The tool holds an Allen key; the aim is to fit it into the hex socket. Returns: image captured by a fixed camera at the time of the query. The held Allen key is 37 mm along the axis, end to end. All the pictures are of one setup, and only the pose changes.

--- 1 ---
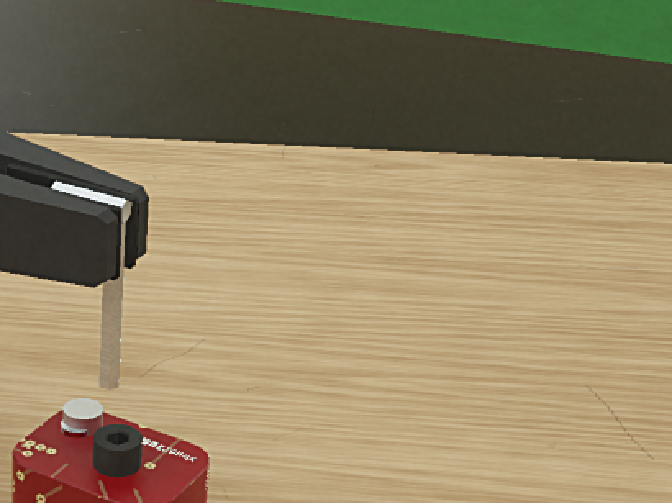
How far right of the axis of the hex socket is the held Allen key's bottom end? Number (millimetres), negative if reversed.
-1.9

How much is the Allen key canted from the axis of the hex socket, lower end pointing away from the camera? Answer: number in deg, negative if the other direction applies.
0

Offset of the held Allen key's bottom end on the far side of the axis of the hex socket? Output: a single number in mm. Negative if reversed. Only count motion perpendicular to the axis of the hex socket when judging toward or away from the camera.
1.2

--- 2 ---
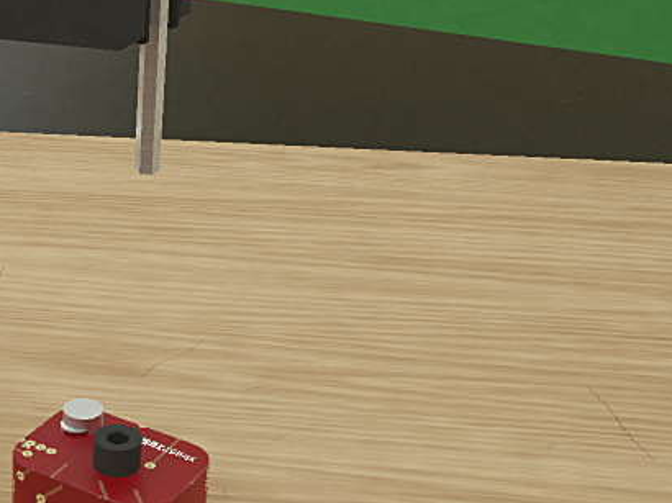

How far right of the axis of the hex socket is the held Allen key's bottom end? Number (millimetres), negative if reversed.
3.0

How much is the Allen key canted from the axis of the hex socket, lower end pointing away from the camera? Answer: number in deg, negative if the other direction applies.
0

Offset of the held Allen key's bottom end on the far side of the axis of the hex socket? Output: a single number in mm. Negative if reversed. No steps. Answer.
-0.8

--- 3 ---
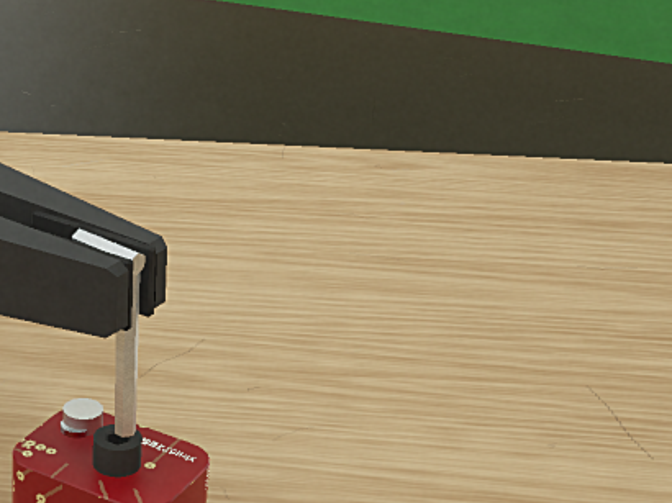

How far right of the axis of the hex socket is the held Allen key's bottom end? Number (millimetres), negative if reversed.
1.3

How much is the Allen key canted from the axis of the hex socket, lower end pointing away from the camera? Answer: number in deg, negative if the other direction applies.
-1

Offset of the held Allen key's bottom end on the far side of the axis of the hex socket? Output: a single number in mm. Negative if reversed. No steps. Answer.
-0.8

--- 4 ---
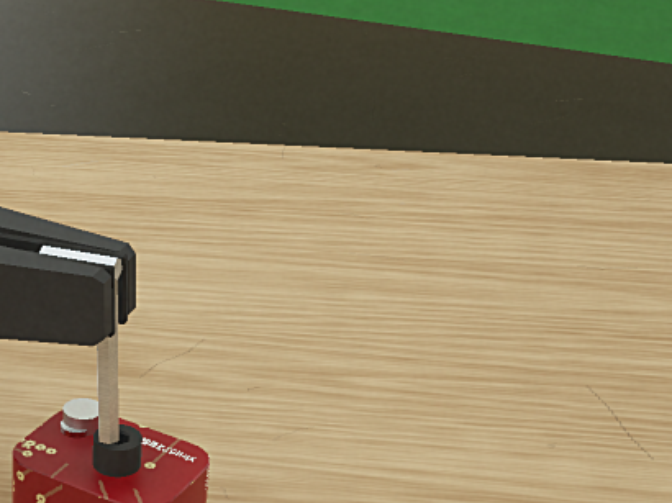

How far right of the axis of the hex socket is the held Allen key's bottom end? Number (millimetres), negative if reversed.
-1.6

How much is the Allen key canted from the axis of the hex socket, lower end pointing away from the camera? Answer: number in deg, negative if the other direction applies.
-2

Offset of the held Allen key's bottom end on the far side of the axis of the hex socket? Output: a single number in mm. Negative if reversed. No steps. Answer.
-1.3
